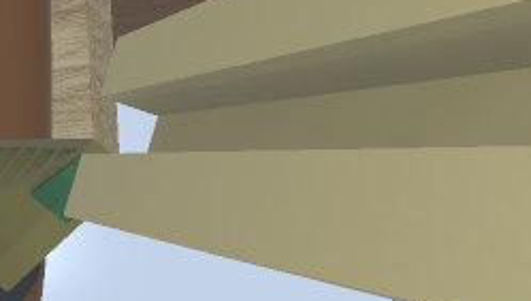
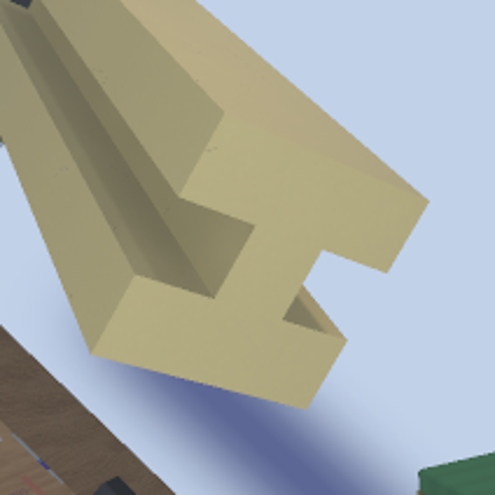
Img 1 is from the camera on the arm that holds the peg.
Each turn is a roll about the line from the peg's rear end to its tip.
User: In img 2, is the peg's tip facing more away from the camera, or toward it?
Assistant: Toward
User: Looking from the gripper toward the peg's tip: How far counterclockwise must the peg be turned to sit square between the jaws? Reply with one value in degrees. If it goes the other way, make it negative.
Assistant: +18
